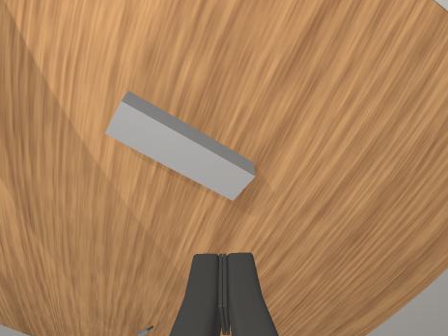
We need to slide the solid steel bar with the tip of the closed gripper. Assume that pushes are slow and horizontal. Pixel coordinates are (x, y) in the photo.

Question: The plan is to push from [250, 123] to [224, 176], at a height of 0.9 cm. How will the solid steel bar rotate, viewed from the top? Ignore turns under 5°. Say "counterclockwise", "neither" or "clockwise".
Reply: clockwise
